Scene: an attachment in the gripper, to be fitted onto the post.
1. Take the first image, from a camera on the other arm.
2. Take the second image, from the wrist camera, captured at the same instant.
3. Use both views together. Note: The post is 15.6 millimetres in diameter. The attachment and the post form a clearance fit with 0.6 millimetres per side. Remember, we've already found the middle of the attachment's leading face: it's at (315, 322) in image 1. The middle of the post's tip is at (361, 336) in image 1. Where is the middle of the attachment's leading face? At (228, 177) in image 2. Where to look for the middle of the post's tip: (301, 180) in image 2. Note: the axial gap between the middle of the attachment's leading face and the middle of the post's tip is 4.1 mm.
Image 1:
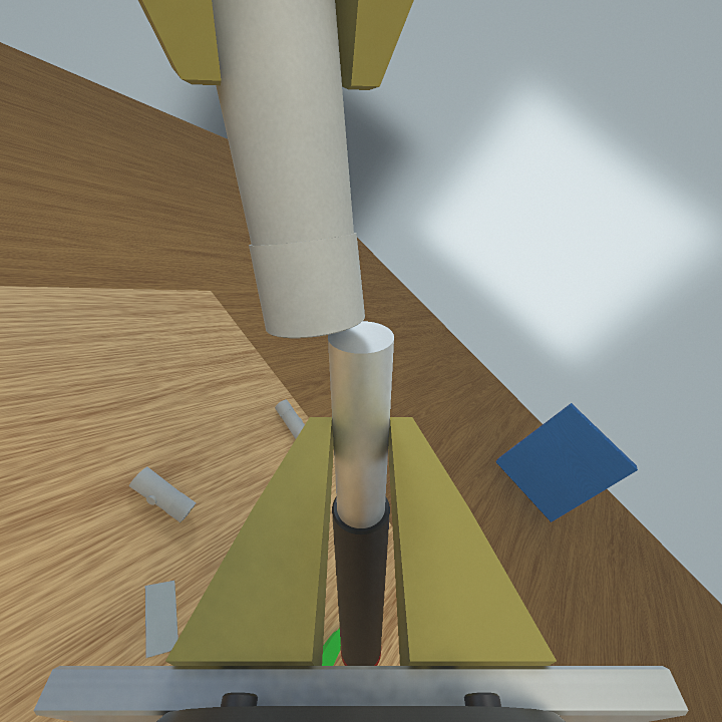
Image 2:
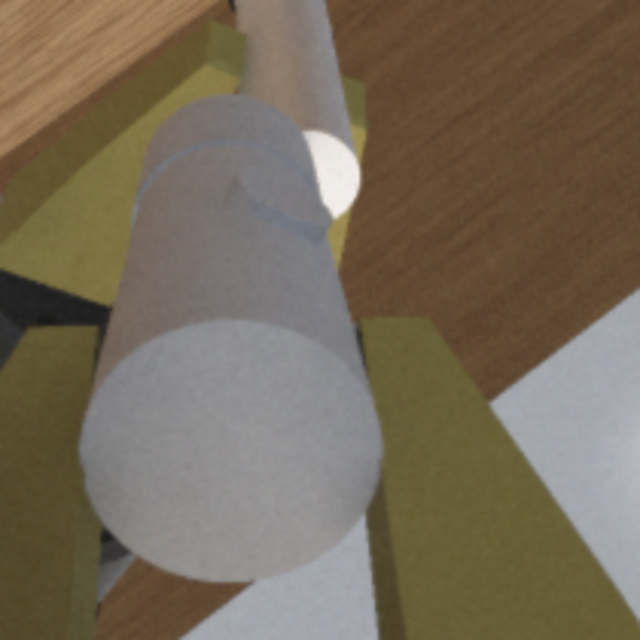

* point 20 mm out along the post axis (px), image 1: (361, 251)
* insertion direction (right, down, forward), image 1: [0.00, 0.84, 0.54]

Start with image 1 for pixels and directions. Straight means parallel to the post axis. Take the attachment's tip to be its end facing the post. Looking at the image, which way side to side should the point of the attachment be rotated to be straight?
Left

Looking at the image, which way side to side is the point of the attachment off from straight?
Right
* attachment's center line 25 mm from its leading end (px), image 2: (229, 257)
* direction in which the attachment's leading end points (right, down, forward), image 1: [0.10, 0.93, 0.36]
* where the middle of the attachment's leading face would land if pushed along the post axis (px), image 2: (228, 160)
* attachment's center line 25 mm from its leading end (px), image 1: (298, 204)
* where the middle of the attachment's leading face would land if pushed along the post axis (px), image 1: (317, 338)

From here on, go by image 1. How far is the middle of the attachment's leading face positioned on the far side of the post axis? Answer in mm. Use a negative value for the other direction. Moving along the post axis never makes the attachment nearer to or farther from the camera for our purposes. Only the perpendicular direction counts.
0

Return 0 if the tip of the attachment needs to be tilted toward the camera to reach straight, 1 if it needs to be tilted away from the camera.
1
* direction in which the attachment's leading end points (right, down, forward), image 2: [-0.02, -0.30, 0.95]
